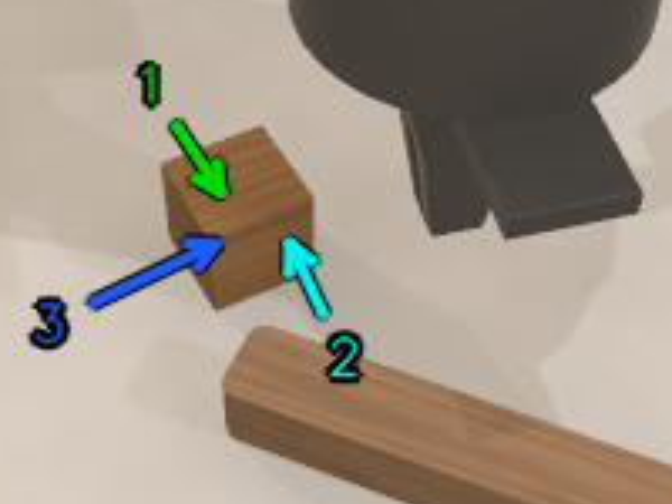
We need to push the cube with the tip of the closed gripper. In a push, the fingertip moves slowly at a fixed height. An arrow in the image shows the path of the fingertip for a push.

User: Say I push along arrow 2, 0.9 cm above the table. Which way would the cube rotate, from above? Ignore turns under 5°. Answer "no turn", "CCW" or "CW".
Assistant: CCW

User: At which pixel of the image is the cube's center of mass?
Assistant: (238, 218)

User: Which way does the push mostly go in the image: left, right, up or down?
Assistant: up

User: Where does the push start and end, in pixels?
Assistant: From (323, 313) to (289, 242)
